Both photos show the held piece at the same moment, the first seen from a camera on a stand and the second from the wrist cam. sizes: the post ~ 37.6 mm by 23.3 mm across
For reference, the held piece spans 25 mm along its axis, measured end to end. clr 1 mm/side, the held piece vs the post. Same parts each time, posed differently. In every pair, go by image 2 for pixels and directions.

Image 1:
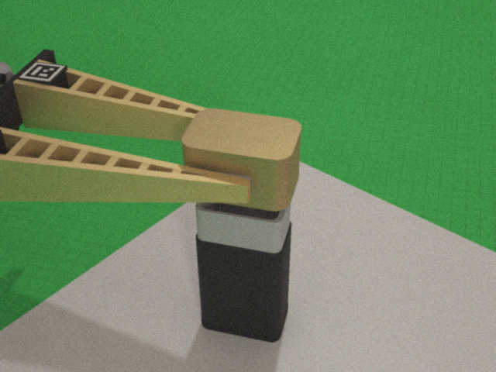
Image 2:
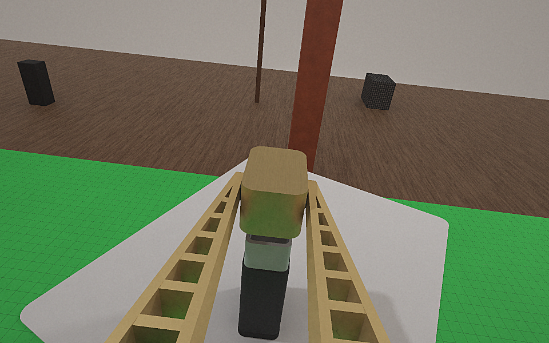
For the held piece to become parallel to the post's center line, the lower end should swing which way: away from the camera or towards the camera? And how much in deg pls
0°

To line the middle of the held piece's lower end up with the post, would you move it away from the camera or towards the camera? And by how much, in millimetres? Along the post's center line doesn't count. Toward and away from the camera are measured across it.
0 mm

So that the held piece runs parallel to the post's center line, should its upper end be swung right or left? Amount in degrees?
0°

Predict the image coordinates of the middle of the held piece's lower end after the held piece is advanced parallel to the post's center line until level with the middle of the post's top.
(270, 221)

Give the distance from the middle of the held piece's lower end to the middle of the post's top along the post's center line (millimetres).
8

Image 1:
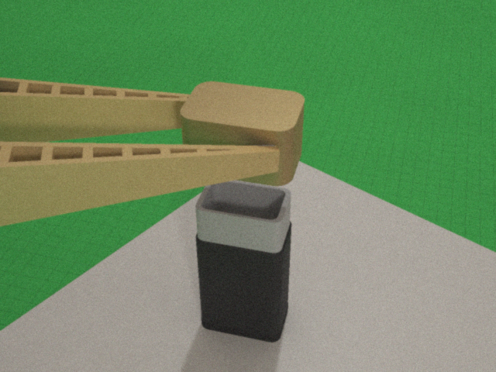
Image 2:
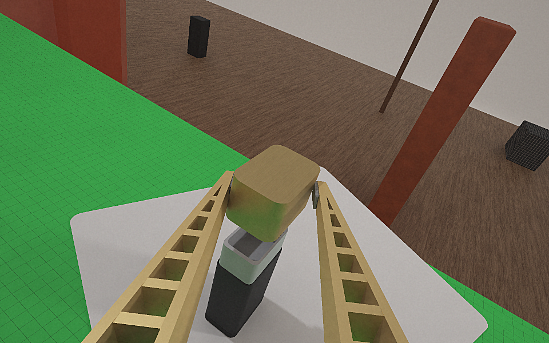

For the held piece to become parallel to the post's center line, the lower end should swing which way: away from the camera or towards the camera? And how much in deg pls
0°

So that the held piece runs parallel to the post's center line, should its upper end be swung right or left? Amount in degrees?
0°

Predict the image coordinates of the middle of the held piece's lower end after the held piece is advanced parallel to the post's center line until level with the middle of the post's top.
(259, 235)

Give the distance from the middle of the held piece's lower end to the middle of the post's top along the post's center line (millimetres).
22

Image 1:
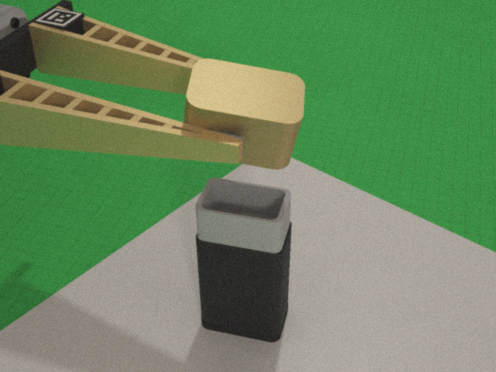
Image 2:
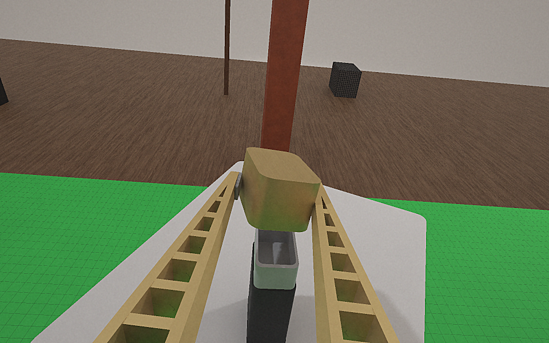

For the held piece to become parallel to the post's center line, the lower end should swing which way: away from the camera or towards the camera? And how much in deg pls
12° away

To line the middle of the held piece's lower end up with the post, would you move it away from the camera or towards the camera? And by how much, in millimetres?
4 mm away

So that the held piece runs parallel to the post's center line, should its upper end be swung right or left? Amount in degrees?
6° left

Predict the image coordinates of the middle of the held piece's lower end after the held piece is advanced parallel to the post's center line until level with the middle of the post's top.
(265, 246)

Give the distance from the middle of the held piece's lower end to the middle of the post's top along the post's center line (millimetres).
27

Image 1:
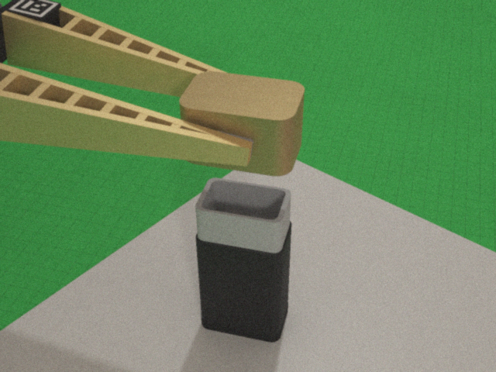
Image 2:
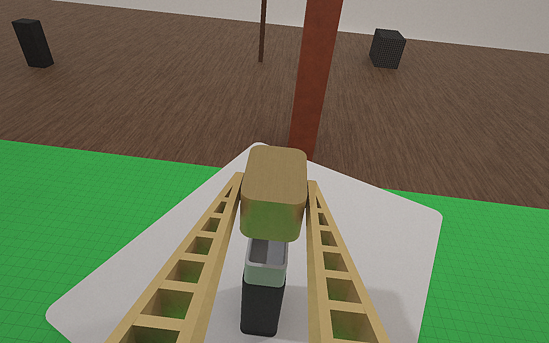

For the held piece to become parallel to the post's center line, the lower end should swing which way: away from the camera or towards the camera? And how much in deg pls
0°

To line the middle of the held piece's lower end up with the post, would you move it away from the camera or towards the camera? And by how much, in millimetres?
0 mm

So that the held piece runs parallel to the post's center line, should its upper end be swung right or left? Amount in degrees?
0°

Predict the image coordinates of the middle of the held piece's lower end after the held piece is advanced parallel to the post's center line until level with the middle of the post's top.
(268, 240)

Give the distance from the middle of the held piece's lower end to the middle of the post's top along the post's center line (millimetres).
26

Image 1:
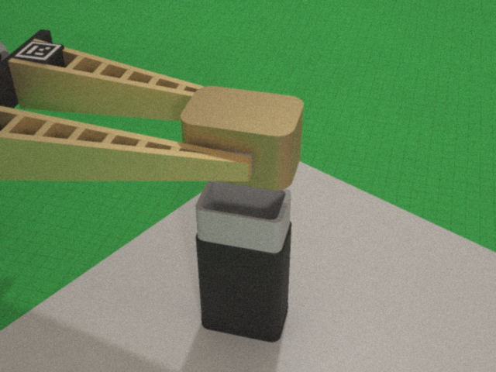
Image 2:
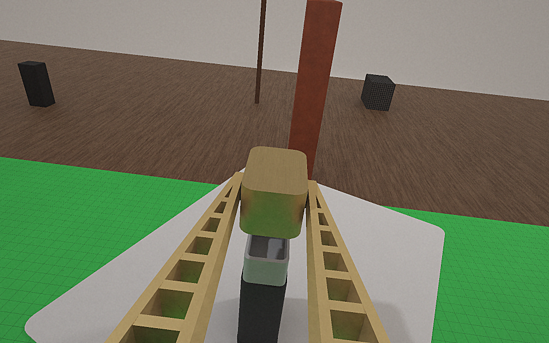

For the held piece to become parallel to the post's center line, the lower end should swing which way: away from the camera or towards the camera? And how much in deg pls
0°

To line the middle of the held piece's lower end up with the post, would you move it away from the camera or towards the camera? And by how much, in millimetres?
0 mm

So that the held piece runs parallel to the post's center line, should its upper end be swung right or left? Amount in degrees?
0°

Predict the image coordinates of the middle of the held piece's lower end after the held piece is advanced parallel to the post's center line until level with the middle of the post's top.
(268, 236)

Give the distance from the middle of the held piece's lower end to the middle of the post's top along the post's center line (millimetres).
19
